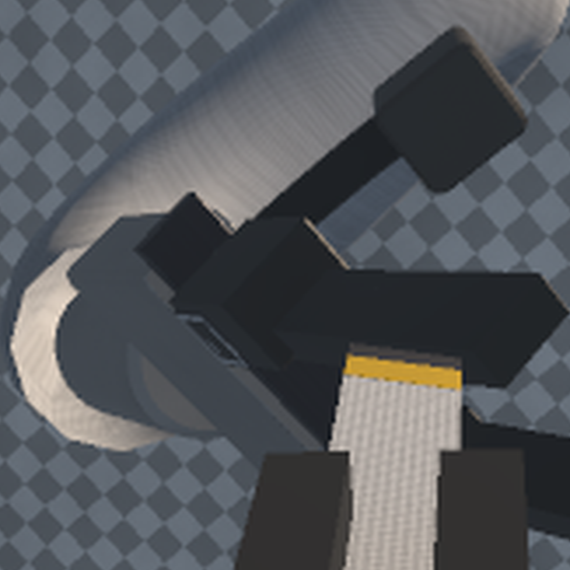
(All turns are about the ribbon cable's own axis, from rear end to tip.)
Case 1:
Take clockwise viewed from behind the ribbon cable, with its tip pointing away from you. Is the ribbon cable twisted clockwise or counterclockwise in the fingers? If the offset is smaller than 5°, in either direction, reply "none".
clockwise
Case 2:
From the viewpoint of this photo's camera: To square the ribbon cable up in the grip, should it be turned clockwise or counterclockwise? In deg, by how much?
counterclockwise, 9°
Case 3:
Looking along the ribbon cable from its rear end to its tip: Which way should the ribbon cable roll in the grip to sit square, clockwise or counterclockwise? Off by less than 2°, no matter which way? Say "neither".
counterclockwise
